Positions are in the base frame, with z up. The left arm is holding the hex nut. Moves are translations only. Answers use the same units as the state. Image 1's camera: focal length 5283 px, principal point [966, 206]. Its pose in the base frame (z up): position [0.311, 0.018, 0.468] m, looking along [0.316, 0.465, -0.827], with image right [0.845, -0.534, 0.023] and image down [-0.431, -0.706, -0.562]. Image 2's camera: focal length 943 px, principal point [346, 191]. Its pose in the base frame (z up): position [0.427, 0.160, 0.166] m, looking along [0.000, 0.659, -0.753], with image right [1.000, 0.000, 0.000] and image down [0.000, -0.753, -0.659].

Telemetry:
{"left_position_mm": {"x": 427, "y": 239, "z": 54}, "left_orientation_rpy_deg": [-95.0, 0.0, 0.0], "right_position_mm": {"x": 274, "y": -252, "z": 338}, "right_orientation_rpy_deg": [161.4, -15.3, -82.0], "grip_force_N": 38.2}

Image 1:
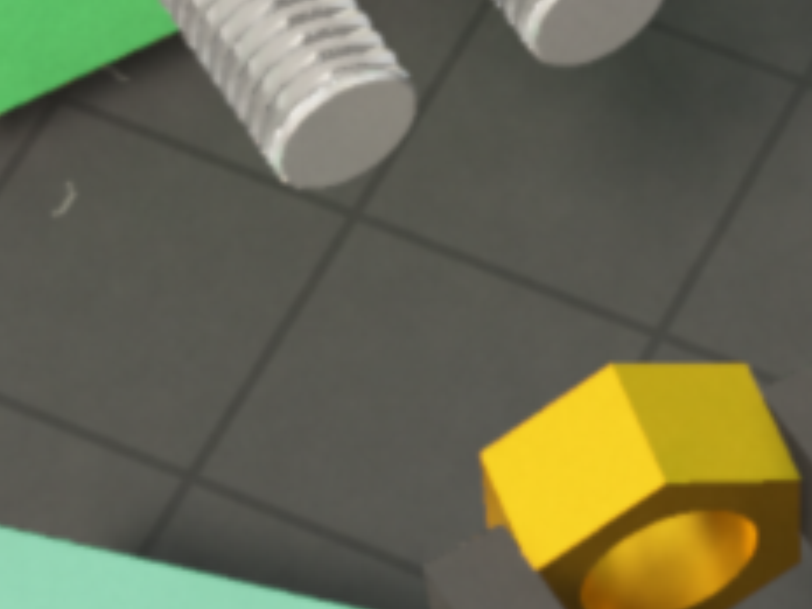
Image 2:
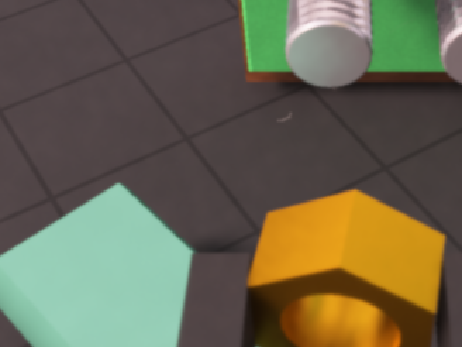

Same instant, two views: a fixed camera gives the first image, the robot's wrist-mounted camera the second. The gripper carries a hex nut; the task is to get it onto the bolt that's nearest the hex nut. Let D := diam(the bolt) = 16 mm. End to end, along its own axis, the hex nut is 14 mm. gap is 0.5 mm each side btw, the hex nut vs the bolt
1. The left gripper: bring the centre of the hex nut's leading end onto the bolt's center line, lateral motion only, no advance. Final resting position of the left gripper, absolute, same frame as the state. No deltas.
{"x": 423, "y": 239, "z": 55}
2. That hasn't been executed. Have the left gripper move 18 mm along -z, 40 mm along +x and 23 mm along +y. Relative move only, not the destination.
{"x": 40, "y": 23, "z": -18}
